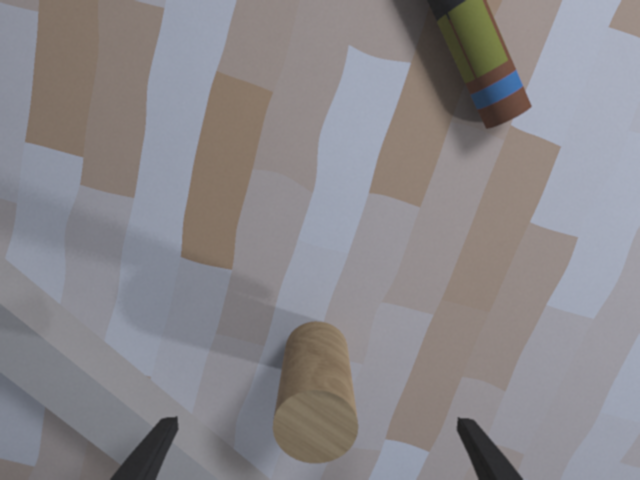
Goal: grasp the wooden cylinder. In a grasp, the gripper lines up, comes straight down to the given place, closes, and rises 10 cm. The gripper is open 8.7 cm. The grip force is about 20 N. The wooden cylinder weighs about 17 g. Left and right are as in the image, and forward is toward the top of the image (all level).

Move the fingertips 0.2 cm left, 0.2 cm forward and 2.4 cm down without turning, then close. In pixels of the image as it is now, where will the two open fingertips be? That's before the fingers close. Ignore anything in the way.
(195, 374) and (431, 375)

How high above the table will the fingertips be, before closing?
2.6 cm

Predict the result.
It's held firmly, and lifts cleanly.

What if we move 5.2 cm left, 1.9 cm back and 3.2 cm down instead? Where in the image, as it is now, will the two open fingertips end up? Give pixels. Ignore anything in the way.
(80, 408) and (297, 409)

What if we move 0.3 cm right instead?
(186, 421) and (465, 422)

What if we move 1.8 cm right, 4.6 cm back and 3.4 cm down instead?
(258, 461) and (464, 462)

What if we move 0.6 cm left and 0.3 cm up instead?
(155, 429) and (440, 430)

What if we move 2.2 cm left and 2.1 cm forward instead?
(99, 360) and (390, 362)
